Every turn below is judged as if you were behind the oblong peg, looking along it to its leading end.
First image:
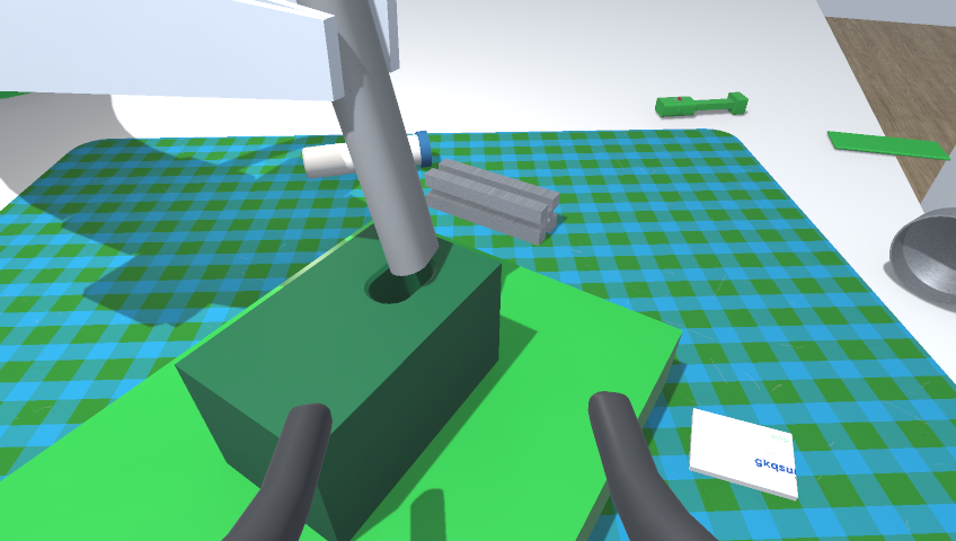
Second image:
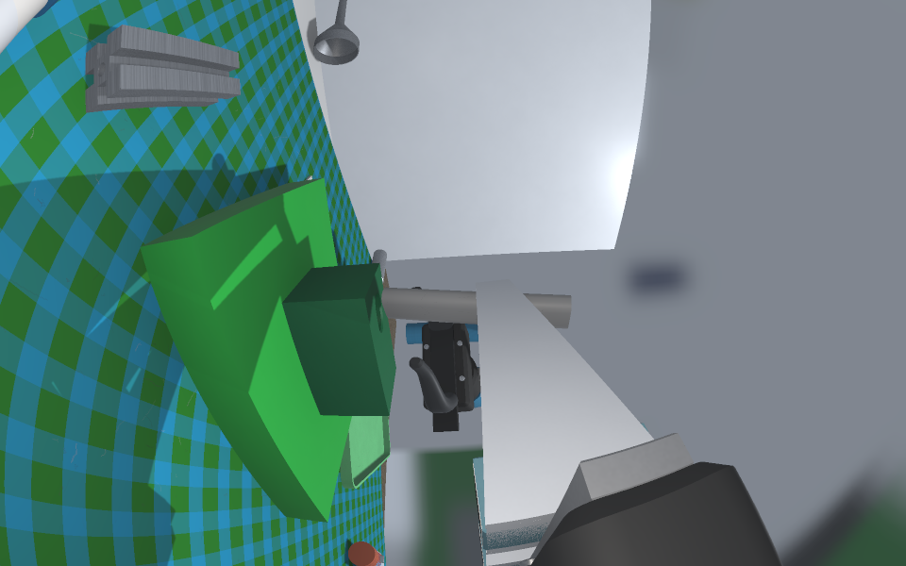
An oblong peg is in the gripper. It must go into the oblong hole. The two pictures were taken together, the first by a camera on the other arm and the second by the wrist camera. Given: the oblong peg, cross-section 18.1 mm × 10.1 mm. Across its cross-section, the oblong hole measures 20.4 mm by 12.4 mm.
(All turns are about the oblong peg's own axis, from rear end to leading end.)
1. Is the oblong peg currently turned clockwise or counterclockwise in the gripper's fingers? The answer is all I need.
counterclockwise
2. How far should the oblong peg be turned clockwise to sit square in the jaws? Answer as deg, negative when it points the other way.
9
